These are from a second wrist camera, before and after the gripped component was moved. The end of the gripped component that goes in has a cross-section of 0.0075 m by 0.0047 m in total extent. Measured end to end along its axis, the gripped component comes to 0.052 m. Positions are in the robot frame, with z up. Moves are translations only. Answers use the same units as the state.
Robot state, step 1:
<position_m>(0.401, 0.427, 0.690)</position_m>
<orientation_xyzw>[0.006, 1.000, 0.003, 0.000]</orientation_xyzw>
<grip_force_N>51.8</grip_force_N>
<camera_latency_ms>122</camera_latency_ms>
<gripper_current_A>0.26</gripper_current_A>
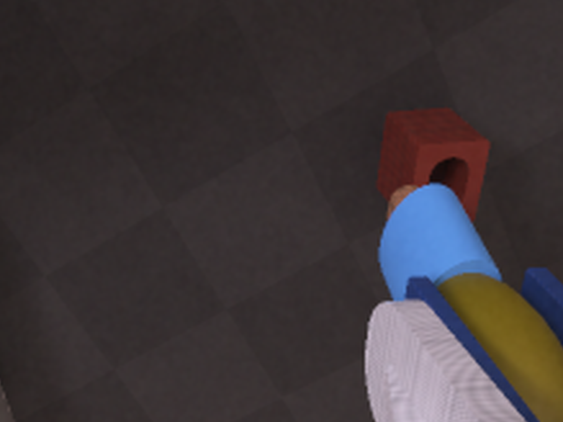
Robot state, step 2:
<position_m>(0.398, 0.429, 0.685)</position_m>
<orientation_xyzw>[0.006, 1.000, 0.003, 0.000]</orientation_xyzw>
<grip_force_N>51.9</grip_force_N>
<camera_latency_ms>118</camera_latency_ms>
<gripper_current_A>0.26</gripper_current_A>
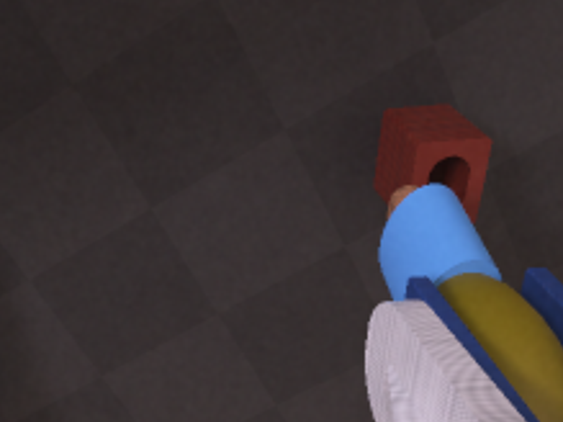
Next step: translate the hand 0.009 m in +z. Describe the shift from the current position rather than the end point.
(0.000, 0.000, 0.009)
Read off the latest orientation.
[0.006, 1.000, 0.003, 0.000]
